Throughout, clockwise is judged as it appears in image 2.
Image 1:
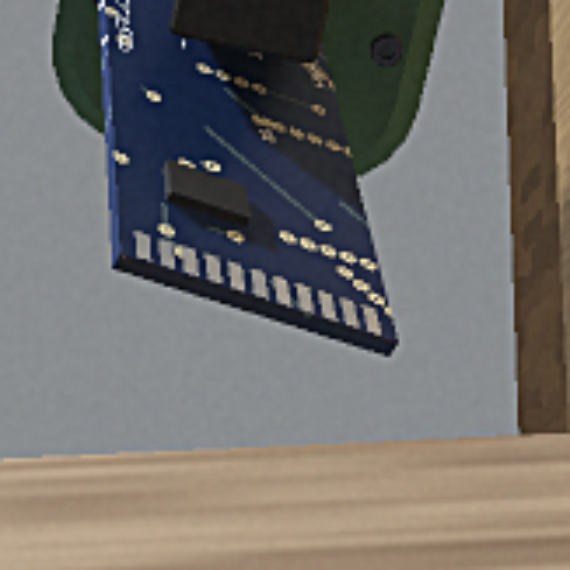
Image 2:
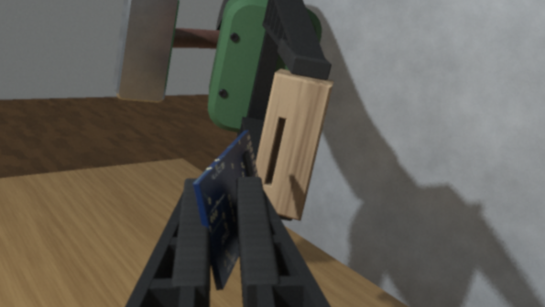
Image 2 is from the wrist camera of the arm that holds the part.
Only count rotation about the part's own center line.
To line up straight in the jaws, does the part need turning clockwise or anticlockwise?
clockwise
